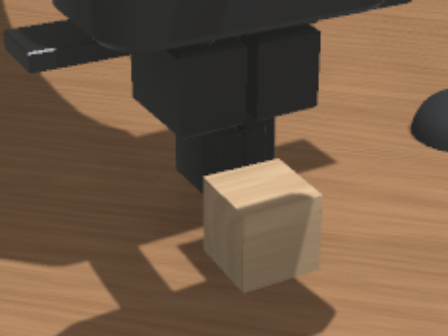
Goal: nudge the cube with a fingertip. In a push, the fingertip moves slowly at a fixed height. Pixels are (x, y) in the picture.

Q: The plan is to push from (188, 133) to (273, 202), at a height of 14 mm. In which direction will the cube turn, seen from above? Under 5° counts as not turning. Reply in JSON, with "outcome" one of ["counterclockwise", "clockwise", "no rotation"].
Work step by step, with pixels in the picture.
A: In the picture, it goes mostly right.
The center of mass is at (261, 223). Projected to the push's height, it's at (261, 218).
The push's line passes above the center of mass.
Pushing right, above the center of mass, turns it clockwise.
Answer: {"outcome": "clockwise"}
